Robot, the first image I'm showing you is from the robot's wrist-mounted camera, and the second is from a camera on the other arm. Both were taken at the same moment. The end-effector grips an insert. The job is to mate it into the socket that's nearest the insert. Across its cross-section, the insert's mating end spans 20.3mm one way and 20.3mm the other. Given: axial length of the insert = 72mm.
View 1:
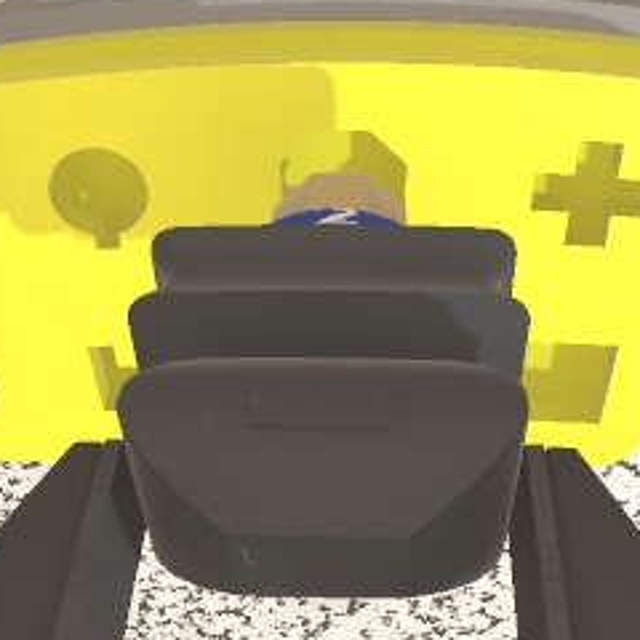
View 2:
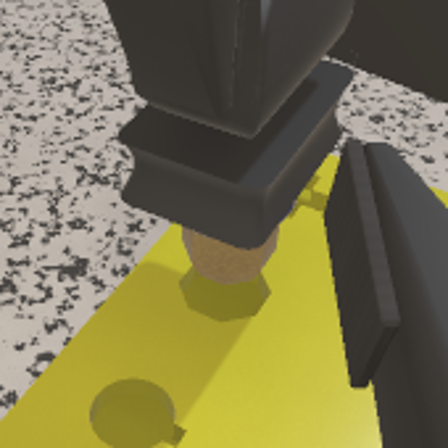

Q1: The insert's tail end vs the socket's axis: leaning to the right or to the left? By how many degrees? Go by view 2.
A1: 0 deg
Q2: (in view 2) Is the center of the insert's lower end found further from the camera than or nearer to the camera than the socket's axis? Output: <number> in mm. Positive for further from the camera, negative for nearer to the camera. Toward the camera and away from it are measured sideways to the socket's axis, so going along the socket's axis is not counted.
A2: 0
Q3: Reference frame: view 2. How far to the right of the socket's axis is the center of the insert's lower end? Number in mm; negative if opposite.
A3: 0
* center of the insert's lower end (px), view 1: (341, 213)
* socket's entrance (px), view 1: (343, 185)
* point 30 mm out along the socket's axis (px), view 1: (336, 285)
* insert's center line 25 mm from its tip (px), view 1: (335, 303)
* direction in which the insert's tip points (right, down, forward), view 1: [0.03, -0.79, 0.61]
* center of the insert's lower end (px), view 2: (227, 259)
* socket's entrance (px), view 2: (224, 287)
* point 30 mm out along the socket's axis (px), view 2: (233, 193)
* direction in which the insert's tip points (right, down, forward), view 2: [0.02, 0.73, 0.68]
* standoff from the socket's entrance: 10 mm
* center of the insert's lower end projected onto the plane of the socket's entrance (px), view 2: (224, 287)
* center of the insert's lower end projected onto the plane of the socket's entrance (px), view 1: (343, 185)
